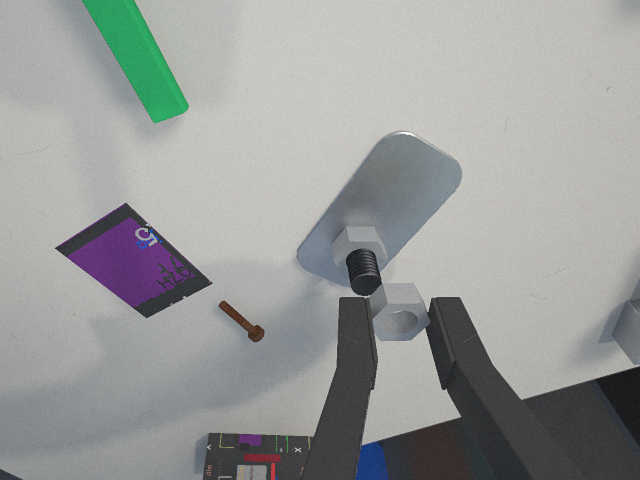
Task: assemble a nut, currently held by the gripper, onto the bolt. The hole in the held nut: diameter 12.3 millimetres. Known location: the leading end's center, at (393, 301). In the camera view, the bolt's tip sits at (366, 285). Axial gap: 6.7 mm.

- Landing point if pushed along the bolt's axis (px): (390, 288)
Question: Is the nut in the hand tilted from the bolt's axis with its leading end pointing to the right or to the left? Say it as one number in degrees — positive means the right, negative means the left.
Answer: 0
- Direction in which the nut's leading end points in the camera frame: [-0.05, -0.62, 0.79]
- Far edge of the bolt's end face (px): (369, 296)
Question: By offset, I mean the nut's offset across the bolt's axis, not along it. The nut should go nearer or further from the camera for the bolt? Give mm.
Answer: Nearer, 4.5 mm.
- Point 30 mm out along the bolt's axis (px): (381, 351)
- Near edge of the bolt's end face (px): (363, 274)
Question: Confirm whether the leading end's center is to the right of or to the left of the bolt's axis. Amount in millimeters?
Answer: Right, 8.2 mm
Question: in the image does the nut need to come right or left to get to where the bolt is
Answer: left
